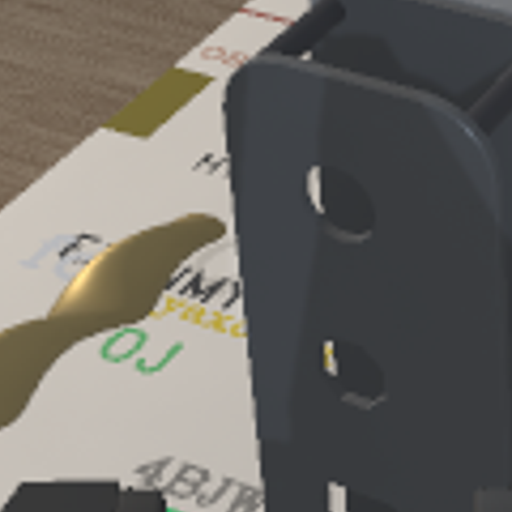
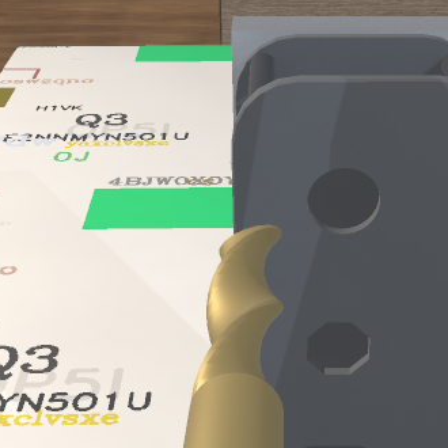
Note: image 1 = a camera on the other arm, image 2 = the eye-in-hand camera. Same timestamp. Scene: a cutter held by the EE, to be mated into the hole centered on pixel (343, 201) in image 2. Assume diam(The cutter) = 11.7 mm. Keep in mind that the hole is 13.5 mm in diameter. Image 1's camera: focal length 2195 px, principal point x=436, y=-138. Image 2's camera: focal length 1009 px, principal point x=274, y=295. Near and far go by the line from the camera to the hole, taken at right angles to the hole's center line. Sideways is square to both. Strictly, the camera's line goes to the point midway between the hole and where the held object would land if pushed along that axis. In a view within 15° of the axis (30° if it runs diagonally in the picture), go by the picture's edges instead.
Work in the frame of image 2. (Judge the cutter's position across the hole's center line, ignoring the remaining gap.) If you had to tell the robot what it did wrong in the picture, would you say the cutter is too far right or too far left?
I'd say it's too far left.

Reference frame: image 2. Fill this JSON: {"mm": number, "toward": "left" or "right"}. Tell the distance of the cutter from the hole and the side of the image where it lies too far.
{"mm": 17.0, "toward": "left"}

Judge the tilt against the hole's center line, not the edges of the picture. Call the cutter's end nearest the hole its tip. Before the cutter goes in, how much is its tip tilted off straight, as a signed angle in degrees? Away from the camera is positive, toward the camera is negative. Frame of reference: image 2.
+6°

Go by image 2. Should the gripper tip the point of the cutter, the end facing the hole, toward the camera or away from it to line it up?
Toward the camera

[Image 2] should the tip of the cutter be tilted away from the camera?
no
